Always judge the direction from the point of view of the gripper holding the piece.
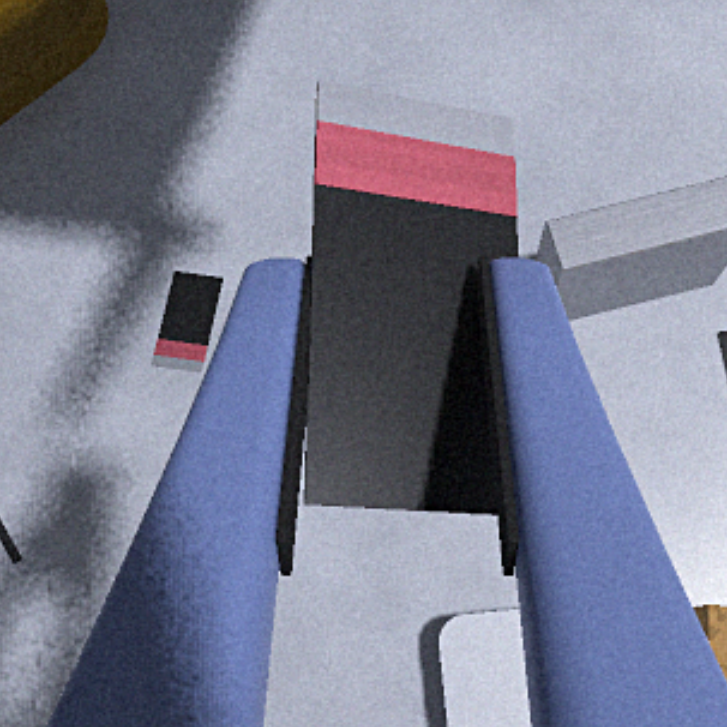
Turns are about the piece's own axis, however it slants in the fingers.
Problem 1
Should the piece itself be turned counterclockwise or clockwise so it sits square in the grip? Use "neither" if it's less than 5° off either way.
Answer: Counterclockwise

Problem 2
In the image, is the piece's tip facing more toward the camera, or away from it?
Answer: Away
